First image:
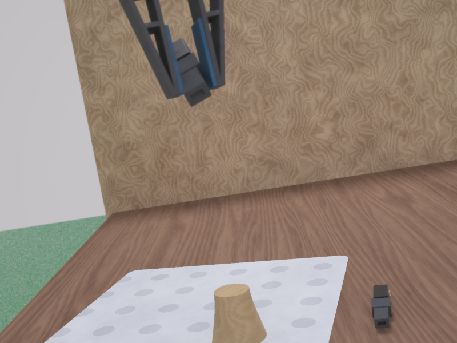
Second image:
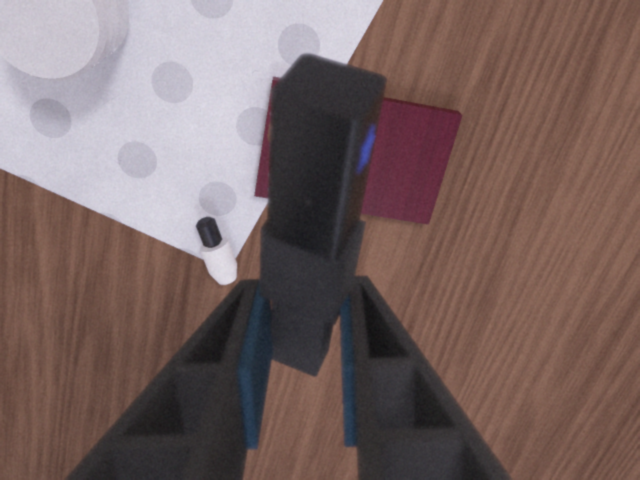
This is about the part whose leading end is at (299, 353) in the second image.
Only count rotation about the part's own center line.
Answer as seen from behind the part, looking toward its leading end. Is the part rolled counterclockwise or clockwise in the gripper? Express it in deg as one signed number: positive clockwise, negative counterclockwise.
22

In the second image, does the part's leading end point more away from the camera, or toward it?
away

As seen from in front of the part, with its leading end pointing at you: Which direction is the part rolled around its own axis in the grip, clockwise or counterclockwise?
counterclockwise

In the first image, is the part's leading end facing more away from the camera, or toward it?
toward

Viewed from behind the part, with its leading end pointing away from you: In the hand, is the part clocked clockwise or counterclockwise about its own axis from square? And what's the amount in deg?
22° clockwise

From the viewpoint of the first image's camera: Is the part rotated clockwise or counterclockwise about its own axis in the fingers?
counterclockwise
